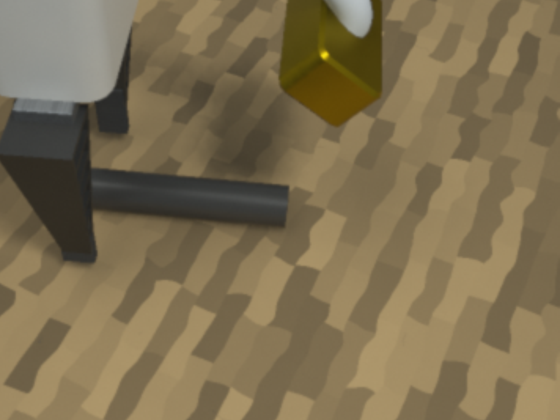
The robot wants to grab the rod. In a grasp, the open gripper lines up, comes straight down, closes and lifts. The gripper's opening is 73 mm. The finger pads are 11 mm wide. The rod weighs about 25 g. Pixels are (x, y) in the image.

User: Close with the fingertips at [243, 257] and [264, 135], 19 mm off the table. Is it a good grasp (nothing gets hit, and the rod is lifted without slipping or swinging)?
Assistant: No.
